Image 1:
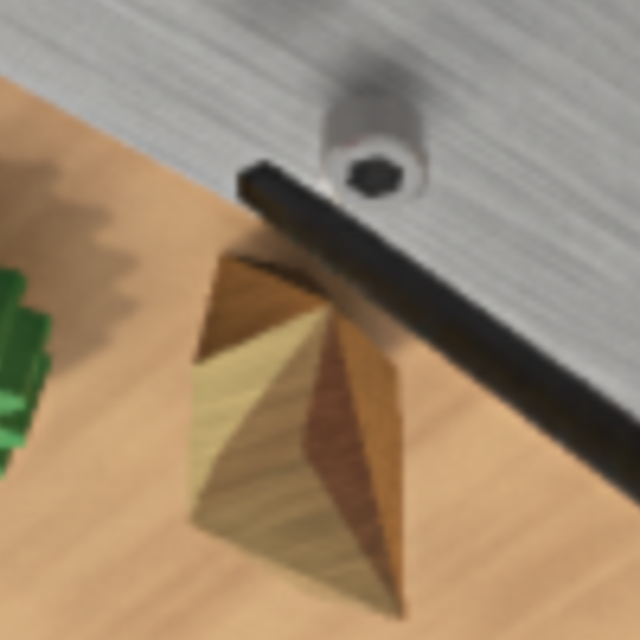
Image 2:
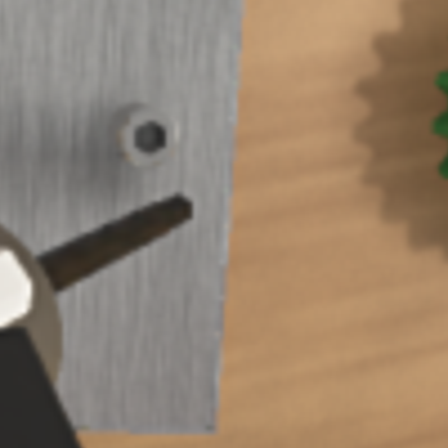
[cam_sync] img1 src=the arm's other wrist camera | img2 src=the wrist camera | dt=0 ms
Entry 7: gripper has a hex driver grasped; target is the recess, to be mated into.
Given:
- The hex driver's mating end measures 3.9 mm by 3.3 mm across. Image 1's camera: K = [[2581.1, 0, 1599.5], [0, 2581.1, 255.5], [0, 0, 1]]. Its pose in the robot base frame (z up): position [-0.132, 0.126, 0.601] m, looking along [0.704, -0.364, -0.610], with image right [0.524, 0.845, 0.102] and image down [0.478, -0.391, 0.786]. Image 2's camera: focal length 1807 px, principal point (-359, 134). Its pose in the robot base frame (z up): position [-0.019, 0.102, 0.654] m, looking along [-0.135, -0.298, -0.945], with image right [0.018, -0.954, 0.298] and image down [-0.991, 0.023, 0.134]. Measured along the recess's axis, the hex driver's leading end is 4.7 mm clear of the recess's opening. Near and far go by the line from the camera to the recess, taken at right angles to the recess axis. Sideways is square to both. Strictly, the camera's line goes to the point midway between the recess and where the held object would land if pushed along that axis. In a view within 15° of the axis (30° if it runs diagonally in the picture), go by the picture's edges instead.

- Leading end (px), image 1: (261, 184)
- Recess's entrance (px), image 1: (375, 177)
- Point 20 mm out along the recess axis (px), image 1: (381, 355)
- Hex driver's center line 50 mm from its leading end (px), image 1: (565, 408)
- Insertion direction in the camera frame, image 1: [-0.35, -0.63, 0.69]
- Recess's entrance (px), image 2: (150, 138)
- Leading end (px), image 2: (178, 209)
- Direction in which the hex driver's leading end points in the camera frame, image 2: [0.48, -0.07, 0.87]
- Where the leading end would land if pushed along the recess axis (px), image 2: (166, 202)
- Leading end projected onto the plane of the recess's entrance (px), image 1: (261, 144)

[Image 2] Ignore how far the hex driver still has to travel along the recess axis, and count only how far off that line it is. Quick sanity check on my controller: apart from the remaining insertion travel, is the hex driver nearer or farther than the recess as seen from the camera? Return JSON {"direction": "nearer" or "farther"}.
{"direction": "farther"}

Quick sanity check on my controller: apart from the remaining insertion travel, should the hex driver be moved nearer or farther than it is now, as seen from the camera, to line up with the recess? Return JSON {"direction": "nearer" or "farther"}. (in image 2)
{"direction": "nearer"}

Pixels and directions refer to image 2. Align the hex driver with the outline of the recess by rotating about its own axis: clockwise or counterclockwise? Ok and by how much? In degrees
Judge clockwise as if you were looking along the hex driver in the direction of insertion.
Unclear from this view: probably between 28° clockwise and 4° counterclockwise. I'd look again from closer, or from another side.

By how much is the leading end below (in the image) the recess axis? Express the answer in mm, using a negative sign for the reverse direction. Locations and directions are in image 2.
6

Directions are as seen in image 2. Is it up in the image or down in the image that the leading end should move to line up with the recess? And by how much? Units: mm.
Up, 6 mm

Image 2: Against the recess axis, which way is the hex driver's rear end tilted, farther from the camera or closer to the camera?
Closer

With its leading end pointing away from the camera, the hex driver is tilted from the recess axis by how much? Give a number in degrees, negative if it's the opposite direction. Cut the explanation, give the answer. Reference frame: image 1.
22

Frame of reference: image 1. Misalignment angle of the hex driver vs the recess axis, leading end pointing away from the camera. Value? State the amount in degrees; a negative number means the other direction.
22

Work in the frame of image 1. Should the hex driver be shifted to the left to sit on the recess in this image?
No

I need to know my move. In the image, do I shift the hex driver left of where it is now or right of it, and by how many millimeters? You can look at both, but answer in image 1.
Right of it, 7 mm
